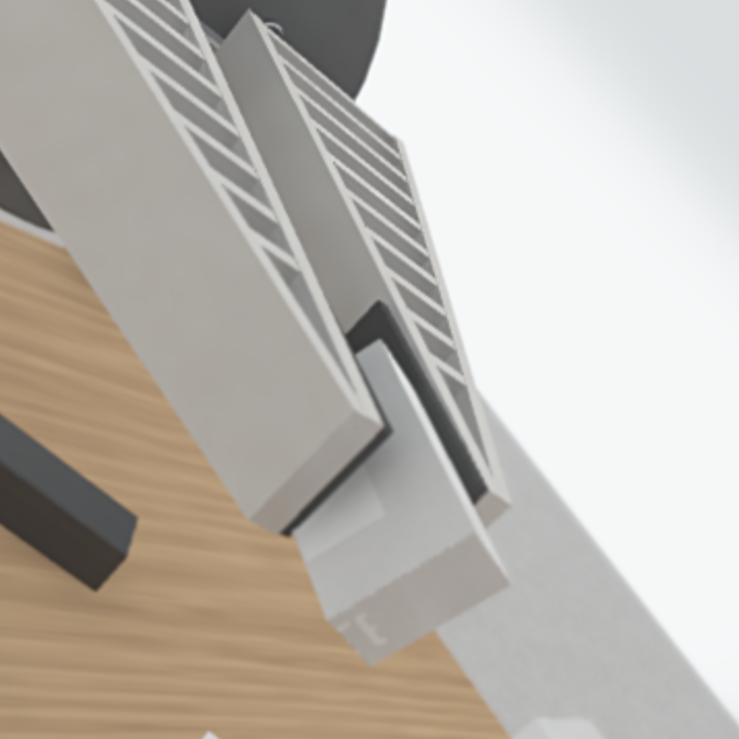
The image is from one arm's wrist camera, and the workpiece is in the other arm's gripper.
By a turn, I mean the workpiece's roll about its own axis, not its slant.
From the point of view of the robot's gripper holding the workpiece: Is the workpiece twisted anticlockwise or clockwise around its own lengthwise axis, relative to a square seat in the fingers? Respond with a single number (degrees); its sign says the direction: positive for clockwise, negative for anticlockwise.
-18
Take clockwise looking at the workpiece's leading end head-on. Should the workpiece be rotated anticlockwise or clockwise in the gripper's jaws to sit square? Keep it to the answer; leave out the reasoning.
anticlockwise
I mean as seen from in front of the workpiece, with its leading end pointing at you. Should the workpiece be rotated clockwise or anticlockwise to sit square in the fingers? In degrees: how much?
18° anticlockwise
